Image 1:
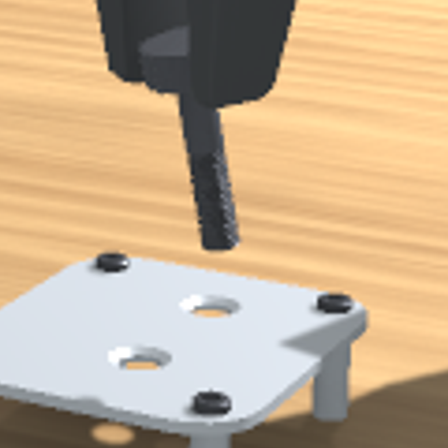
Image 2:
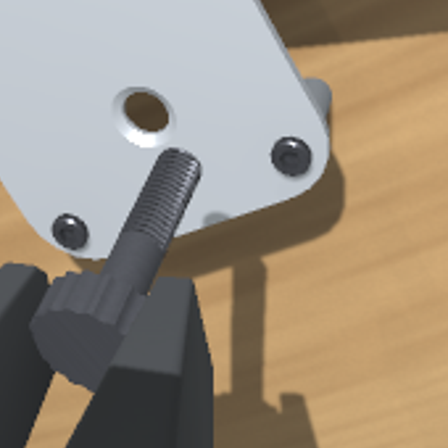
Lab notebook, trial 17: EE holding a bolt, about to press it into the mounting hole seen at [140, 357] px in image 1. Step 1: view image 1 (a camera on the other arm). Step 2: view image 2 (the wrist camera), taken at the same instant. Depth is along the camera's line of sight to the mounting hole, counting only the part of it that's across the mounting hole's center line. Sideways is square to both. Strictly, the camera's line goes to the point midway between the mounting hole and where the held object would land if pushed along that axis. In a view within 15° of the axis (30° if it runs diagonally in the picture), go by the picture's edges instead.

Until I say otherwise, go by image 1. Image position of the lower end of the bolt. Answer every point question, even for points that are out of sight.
(221, 245)
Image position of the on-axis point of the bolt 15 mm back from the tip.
(202, 132)
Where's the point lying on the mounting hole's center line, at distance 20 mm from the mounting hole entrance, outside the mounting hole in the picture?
(143, 210)
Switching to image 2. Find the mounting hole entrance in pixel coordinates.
(143, 117)
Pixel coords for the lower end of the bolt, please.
(180, 164)
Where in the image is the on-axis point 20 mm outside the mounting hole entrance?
(91, 205)
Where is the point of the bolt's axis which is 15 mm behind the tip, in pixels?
(133, 263)
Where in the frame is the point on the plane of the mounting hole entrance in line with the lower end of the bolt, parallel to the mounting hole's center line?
(218, 89)
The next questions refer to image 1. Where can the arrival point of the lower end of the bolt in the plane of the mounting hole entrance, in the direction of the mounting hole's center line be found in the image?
(217, 373)
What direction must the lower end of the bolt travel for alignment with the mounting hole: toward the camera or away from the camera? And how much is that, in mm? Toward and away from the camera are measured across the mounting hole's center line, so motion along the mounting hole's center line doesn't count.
Away, 4.6 mm
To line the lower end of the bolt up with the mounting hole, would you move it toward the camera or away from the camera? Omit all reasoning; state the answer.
Away
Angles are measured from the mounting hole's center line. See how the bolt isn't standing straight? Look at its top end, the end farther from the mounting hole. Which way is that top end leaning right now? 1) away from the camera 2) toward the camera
2
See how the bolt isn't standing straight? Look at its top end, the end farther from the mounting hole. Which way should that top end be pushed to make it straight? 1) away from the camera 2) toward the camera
1
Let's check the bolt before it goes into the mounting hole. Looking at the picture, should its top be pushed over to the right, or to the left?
Right
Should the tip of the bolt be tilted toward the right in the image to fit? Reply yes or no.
no
